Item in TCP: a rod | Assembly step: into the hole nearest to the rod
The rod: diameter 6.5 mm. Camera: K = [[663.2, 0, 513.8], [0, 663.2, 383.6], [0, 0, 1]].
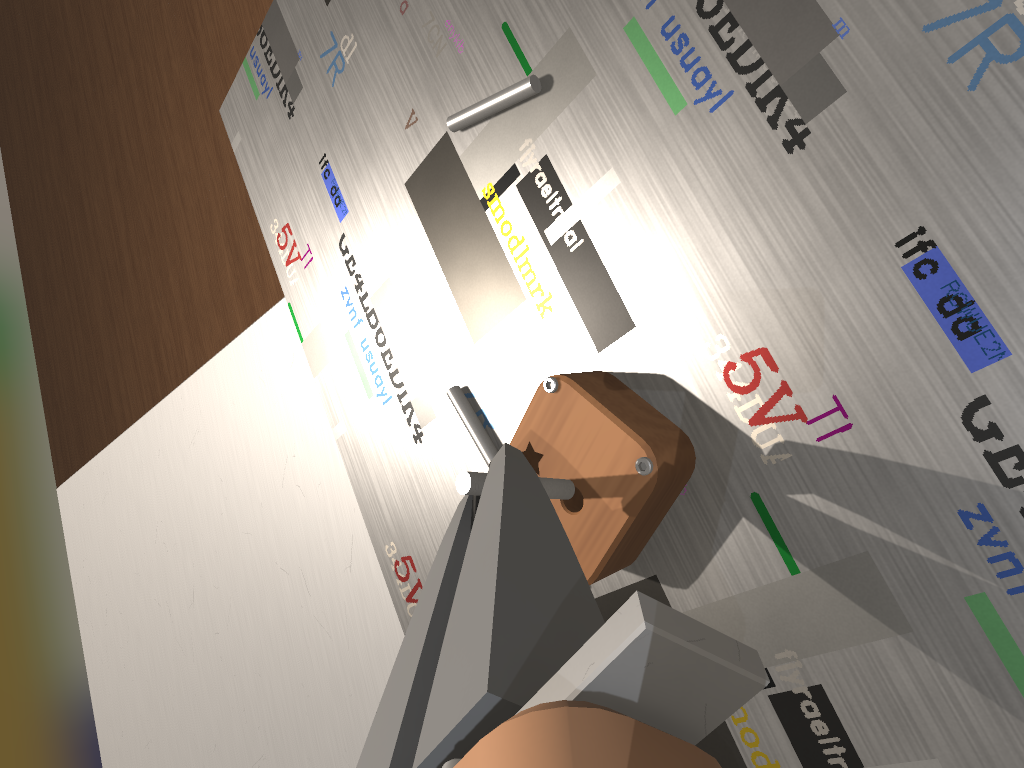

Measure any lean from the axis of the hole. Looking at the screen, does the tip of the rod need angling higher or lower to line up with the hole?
Higher
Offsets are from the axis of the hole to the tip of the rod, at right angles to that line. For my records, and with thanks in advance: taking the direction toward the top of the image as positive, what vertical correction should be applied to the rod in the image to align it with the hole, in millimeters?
-3.7 mm
